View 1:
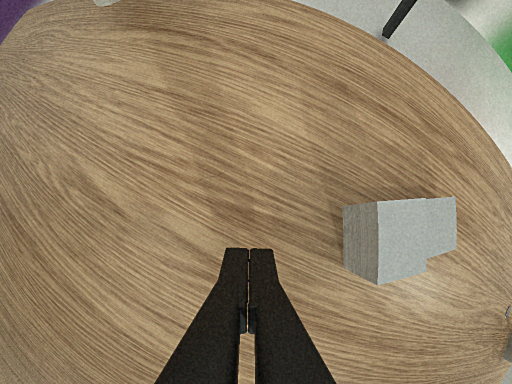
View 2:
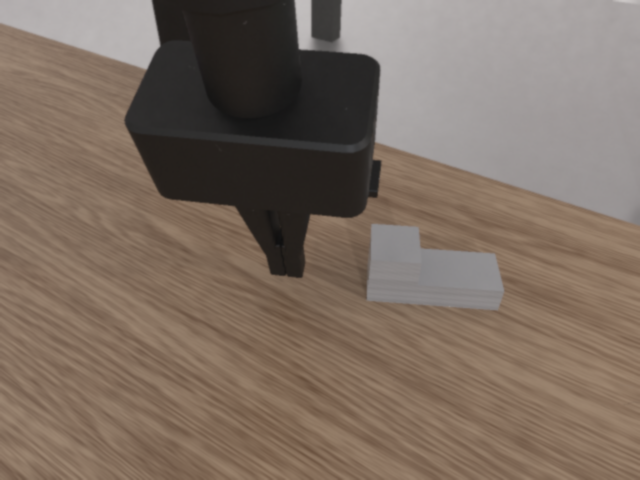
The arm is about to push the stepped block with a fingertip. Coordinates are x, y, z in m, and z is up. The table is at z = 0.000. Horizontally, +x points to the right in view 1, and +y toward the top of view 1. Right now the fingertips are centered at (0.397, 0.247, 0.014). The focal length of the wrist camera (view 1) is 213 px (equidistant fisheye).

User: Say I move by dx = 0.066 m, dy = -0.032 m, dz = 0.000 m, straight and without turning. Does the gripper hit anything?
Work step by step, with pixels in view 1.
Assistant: Path of the gripper's tip: (248, 260) to (367, 307)
Height above the table: 0.014 m to 0.014 m
Nothing is in the way.
Answer: No
